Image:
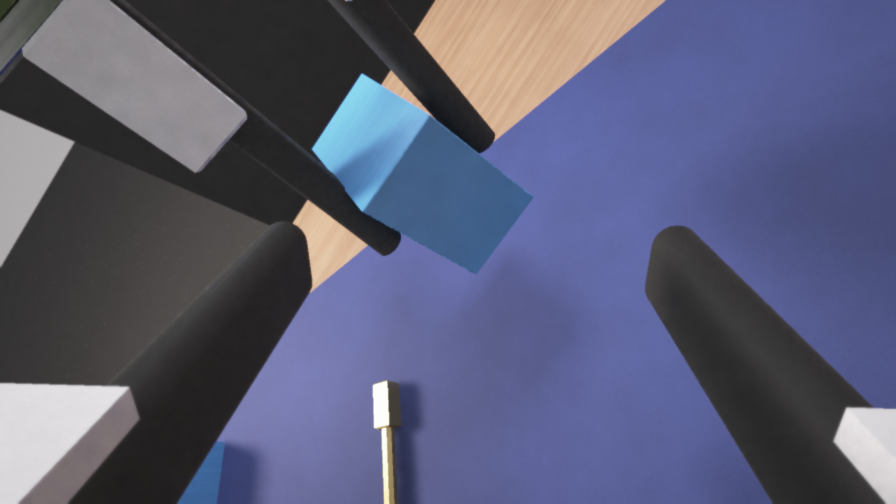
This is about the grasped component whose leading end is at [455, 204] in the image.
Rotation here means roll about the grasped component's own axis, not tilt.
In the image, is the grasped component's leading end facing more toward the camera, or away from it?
Toward
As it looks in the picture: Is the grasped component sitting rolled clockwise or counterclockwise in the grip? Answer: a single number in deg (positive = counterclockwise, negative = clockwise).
9
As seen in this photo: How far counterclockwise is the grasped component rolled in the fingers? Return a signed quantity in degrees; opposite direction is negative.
9
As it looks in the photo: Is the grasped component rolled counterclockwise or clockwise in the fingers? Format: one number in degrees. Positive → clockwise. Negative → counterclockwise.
-9
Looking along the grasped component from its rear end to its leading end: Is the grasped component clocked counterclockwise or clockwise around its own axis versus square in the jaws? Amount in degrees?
Clockwise, 9°
